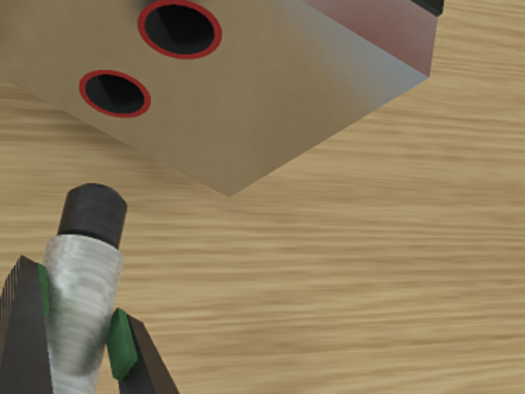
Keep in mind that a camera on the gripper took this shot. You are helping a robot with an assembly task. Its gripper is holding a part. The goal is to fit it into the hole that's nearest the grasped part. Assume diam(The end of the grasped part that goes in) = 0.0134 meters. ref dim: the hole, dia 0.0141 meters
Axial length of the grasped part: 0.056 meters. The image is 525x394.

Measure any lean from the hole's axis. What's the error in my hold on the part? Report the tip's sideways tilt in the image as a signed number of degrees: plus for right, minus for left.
-4°
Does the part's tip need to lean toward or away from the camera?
It needs to lean away from the camera.
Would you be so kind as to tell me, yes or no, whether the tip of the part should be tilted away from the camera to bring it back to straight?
Yes
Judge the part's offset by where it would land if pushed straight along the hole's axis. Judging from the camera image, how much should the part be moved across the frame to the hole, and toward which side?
4 mm toward the left
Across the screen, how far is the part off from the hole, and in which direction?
4 mm to the right
